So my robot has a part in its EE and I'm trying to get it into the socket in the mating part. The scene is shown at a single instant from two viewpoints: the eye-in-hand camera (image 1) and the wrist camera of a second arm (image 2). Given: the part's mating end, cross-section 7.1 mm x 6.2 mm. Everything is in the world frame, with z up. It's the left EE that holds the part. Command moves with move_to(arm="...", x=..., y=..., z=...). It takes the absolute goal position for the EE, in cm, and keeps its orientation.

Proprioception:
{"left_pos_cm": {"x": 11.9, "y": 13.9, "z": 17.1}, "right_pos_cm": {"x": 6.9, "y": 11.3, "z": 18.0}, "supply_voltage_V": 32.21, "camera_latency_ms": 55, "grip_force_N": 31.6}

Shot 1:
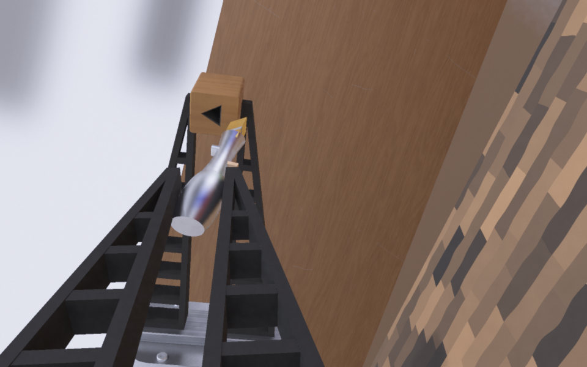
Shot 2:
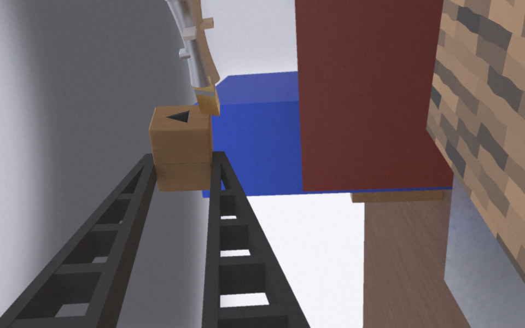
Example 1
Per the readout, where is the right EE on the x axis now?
6.9 cm
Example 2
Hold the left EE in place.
move_to(arm="left", x=11.9, y=13.9, z=17.1)
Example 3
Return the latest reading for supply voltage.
32.21 V
